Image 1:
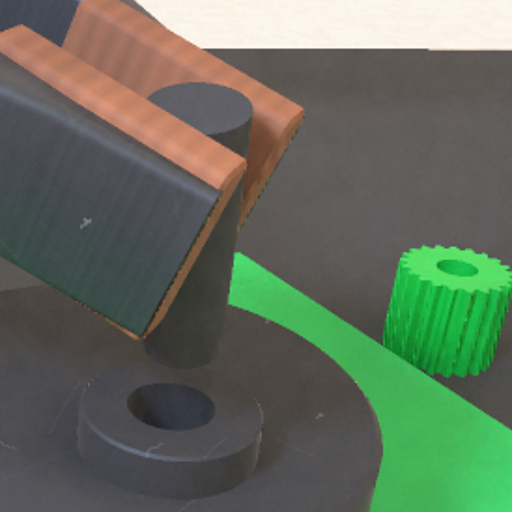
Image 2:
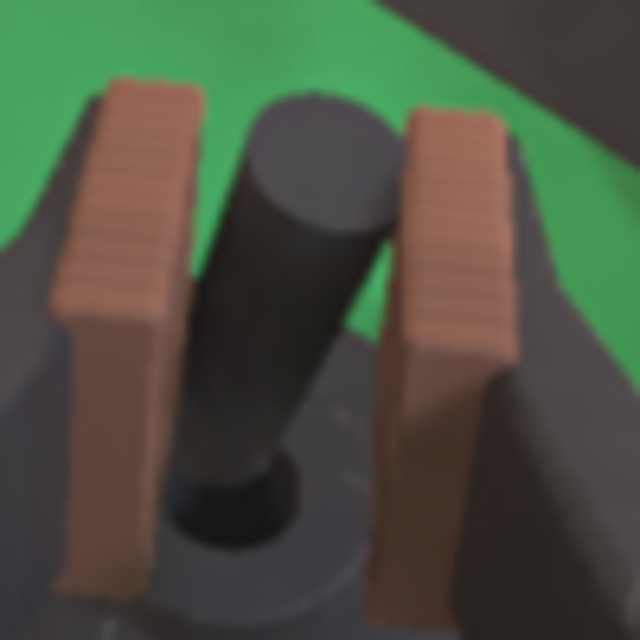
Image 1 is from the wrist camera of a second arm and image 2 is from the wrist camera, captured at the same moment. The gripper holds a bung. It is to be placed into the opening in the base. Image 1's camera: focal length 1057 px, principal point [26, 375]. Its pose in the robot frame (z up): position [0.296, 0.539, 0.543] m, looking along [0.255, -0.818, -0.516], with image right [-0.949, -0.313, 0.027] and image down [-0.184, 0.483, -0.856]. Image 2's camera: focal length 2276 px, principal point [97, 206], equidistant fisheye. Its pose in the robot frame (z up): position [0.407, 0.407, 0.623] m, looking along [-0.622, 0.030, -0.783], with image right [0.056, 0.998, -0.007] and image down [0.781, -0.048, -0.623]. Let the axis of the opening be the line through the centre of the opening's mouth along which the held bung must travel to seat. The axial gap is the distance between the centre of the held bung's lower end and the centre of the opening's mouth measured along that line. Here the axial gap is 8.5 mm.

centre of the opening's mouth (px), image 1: [171, 405]
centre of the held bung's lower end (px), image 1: [182, 343]
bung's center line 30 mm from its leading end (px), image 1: [195, 133]
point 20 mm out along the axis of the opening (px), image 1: [187, 266]
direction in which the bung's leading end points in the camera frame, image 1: [0.05, 0.74, 0.67]
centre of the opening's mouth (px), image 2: [231, 489]
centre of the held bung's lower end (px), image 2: [213, 429]
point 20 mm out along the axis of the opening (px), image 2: [242, 345]
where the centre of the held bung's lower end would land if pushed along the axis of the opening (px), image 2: [209, 487]
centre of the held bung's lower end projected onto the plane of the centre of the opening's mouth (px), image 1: [175, 399]
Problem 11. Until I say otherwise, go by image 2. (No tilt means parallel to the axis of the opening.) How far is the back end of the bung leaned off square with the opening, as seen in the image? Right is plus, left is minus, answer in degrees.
12°
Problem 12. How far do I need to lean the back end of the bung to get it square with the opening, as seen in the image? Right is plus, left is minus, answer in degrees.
-12°
